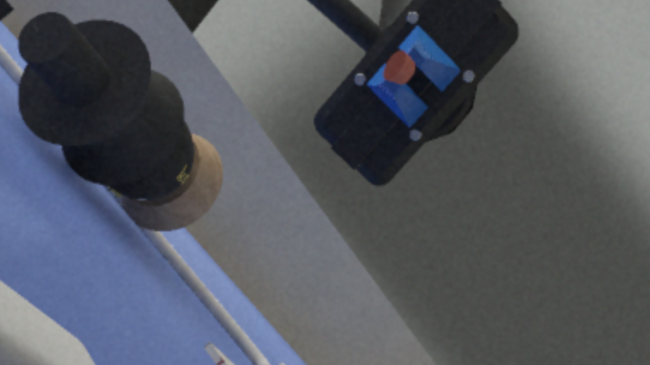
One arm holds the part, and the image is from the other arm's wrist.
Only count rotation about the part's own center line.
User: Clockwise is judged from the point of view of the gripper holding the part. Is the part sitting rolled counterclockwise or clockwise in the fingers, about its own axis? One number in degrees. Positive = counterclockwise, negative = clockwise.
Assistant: -6.7
